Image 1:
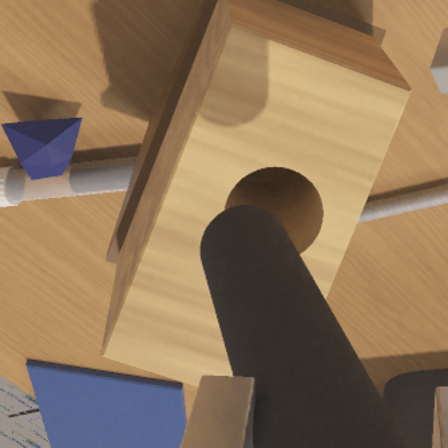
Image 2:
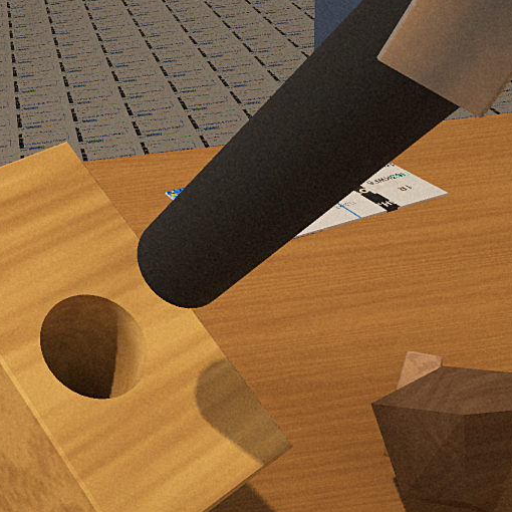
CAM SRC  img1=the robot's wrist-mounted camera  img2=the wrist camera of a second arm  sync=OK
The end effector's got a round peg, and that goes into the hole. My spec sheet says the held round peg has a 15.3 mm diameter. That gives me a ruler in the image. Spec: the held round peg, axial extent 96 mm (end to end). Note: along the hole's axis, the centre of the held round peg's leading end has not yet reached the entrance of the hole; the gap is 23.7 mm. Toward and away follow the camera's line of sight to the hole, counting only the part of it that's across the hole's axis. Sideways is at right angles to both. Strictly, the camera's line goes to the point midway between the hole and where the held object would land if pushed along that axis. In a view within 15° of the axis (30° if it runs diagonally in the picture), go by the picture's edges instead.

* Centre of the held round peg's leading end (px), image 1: [244, 248]
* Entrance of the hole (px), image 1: [273, 214]
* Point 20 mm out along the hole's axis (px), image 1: [281, 256]
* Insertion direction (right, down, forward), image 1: [-0.09, -0.14, 0.99]
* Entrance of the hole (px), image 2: [94, 345]
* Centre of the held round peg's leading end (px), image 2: [182, 261]
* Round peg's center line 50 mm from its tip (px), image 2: [371, 89]
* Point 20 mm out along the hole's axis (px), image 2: [136, 288]
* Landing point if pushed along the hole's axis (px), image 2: [128, 330]
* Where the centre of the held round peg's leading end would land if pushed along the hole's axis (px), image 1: [239, 199]

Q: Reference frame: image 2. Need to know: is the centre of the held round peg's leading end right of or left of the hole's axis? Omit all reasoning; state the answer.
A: Right

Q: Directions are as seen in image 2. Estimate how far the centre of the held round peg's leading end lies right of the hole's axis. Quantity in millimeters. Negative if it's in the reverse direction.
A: 3.1

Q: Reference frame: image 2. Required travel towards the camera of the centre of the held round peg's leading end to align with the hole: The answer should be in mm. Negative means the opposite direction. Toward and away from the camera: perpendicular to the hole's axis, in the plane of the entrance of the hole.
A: 6.6

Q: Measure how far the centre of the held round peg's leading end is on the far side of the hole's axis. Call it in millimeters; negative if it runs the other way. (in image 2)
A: 6.6

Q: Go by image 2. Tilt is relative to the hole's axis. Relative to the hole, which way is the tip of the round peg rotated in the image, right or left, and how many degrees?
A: Left, 5 degrees

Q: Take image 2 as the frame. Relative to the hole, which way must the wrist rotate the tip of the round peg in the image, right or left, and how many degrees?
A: Right, 5 degrees

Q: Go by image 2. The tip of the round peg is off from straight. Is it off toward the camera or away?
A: away

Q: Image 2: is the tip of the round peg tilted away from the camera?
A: yes
